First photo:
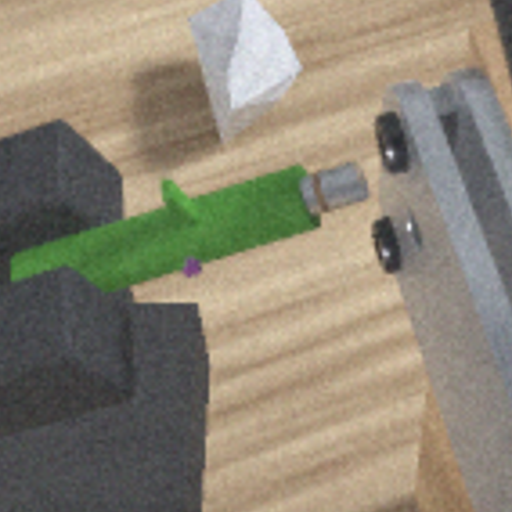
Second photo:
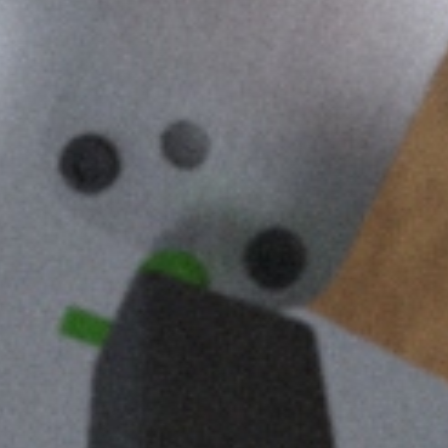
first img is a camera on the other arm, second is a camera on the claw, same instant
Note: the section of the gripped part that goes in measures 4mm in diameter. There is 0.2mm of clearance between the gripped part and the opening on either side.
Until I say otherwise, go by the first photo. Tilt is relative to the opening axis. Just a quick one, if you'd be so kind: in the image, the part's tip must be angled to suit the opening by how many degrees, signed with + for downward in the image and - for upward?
+3°
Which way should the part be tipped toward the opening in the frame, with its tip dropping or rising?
dropping
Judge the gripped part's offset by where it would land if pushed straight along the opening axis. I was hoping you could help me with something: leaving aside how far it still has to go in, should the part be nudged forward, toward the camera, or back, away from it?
forward
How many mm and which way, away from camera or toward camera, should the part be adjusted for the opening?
6.8 mm toward the camera.
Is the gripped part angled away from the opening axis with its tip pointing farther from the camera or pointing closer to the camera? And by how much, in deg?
Closer, 21°
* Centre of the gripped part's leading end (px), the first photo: x=362, y=179
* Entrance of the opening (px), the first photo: x=414, y=231
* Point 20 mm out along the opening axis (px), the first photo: x=199, y=286
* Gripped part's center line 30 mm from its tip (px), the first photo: x=82, y=266
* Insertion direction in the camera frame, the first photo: [0.96, -0.22, 0.17]
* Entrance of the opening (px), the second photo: x=184, y=145
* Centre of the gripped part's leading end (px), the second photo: x=171, y=249
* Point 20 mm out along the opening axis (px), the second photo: x=119, y=197
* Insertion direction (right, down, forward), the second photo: [0.26, -0.12, 0.96]
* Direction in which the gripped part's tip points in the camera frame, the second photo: [0.00, -0.37, 0.93]
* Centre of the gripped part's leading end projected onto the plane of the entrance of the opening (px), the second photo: x=178, y=242
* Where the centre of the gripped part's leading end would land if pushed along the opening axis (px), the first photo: x=387, y=173
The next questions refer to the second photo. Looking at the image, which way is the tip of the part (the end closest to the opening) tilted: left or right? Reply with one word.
left
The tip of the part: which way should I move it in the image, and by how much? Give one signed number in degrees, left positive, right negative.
-15°
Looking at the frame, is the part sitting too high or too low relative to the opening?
Too low
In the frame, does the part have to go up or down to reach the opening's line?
It has to go up in the frame.
